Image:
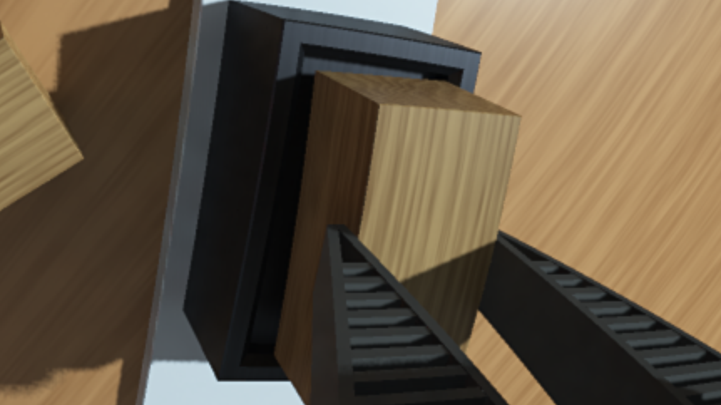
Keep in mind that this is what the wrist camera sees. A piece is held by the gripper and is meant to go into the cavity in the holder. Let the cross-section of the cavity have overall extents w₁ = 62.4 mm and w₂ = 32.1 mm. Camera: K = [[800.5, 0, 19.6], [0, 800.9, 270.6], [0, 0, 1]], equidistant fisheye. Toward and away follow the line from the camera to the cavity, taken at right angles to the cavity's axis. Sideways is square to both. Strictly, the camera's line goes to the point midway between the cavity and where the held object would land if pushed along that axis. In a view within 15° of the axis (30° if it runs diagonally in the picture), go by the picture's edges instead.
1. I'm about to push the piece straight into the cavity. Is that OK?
No. Turn the piece 3.2 degrees clockwise, as seen from its rear end. Then guide it straight in.
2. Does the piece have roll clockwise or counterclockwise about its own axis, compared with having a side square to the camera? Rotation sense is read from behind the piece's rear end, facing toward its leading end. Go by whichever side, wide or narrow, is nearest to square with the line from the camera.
counterclockwise
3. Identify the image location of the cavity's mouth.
(353, 221)
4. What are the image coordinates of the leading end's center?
(360, 222)
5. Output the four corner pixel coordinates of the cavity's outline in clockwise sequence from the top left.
(308, 54), (454, 77), (383, 359), (250, 358)
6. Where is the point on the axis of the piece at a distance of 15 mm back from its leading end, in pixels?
(394, 252)
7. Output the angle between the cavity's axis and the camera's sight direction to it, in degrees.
33.9
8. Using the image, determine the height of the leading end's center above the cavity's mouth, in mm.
0
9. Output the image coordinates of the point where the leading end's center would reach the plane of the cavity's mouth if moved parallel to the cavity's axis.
(360, 221)
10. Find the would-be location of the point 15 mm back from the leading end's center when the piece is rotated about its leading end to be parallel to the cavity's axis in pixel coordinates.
(395, 253)
